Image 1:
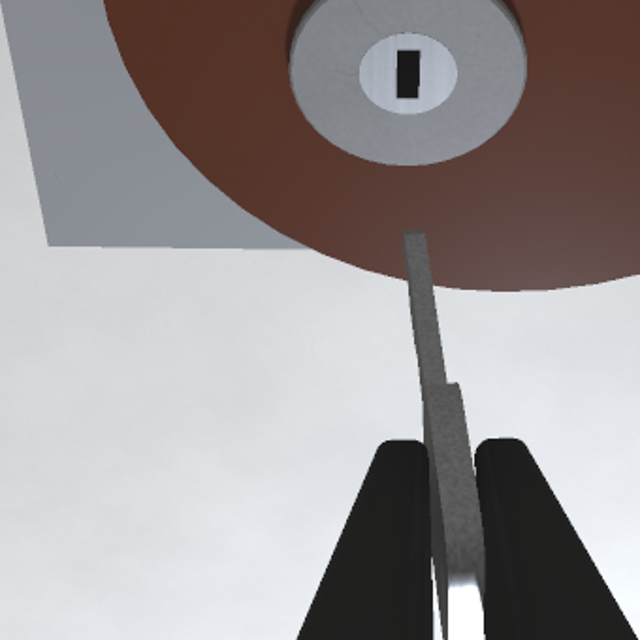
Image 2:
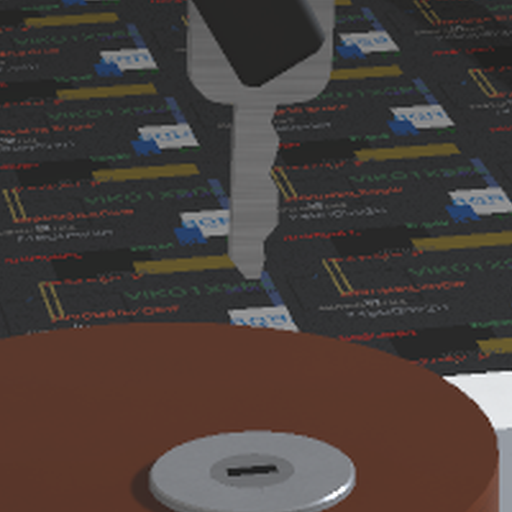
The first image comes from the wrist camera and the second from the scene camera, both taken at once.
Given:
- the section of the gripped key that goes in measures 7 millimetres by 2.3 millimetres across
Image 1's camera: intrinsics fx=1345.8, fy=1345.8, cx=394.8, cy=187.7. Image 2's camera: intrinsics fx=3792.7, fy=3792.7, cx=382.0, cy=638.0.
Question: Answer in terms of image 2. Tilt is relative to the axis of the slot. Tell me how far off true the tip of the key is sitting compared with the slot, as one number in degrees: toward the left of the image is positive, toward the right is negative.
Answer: 3°
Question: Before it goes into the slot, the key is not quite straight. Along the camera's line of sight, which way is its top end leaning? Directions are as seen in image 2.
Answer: Away from the camera
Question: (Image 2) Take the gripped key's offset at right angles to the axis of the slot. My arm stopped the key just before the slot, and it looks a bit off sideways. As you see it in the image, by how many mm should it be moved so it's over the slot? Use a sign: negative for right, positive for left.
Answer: +0.6 mm
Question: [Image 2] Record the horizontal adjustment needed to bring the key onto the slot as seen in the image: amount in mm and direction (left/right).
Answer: 0.6 mm left
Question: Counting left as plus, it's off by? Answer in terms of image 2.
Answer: -0.6 mm
